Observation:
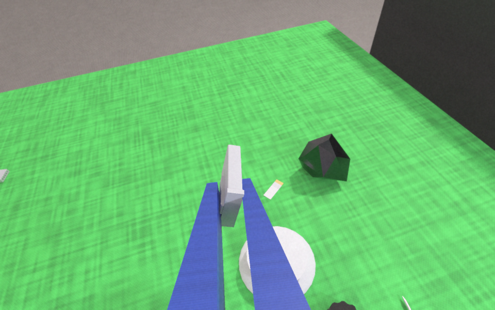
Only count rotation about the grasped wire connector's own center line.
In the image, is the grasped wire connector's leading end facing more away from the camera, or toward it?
Away
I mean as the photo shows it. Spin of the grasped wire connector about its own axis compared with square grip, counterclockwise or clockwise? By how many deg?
Clockwise, 16.4°
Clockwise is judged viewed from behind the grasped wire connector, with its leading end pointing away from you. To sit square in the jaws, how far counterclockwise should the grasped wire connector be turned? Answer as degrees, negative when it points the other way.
16.4
